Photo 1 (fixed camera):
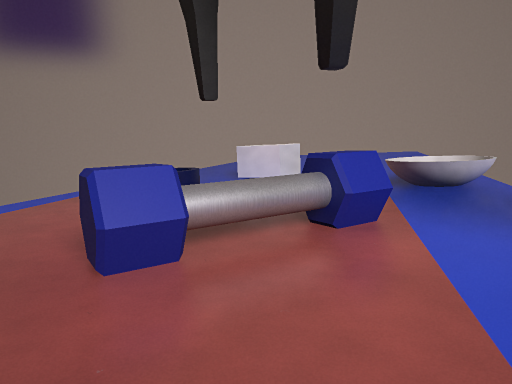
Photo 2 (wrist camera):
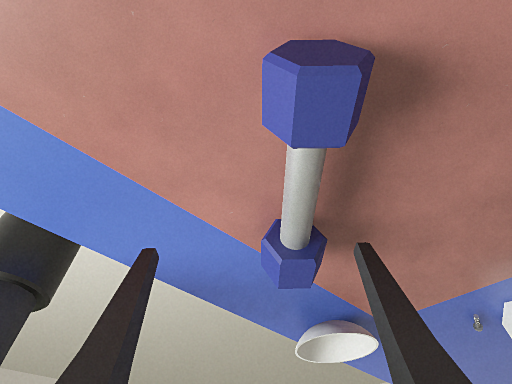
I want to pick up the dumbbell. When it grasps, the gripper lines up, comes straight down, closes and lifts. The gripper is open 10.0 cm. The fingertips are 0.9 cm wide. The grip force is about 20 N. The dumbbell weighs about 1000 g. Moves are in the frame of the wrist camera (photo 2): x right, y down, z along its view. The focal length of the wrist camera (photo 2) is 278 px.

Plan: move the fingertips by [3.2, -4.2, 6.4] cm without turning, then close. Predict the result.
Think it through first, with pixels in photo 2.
Open fingertips: [231, 175] and [367, 172]
Their height above the table: 0.7 cm
Way in: clear.
The fingers overlap it by 2.9 cm from their tips.
Width at the pads: 2.3 cm
Once gripped, the pads press on it head-on.
Weight: about 1000 g
Center of mass: [300, 192], 0.3 cm horizontally from the middle of where it's gripped
The pads can hold that.
Answer: It's held firmly, and lifts cleanly.

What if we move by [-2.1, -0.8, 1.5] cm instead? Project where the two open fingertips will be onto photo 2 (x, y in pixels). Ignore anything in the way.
[128, 231] and [307, 227]

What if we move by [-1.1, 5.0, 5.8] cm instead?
[170, 303] and [310, 300]

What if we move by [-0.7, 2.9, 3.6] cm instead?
[166, 284] and [323, 280]

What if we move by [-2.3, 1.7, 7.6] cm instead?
[162, 252] and [290, 248]
